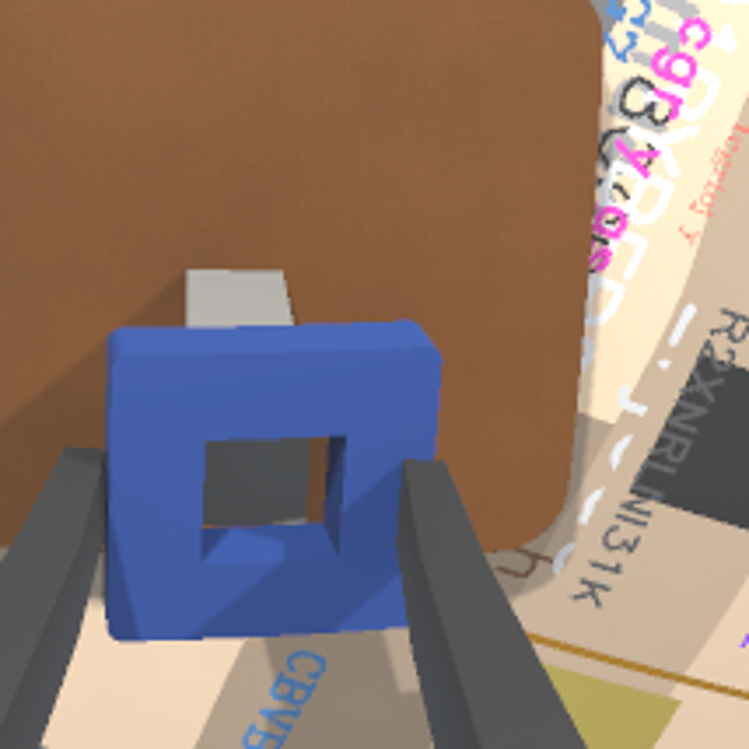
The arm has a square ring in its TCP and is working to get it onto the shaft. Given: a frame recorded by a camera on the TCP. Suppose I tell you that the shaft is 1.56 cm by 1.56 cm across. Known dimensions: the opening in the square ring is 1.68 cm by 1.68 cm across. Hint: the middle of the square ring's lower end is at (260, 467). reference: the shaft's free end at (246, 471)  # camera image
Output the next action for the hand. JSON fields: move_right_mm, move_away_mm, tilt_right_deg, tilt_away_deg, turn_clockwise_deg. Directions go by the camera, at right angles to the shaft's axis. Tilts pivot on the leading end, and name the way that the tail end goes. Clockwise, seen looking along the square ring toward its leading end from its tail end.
{"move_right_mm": -1.8, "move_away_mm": 1.5, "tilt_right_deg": -6, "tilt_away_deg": -1, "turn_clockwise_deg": 0}
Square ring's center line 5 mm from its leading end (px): (266, 484)
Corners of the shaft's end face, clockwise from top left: (186, 415), (311, 417), (305, 525), (183, 524)
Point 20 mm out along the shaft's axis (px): (252, 542)
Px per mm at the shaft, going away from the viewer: 6.9
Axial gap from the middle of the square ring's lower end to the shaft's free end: 2 mm
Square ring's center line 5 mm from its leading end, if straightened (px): (262, 484)
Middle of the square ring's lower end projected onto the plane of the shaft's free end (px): (259, 460)
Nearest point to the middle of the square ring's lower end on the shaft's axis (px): (247, 479)
